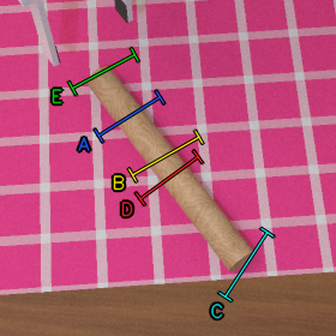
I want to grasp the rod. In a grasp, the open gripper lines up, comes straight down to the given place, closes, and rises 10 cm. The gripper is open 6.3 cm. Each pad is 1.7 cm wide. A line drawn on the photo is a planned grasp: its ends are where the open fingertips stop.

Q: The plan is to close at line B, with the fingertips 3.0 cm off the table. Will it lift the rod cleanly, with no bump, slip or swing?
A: No.
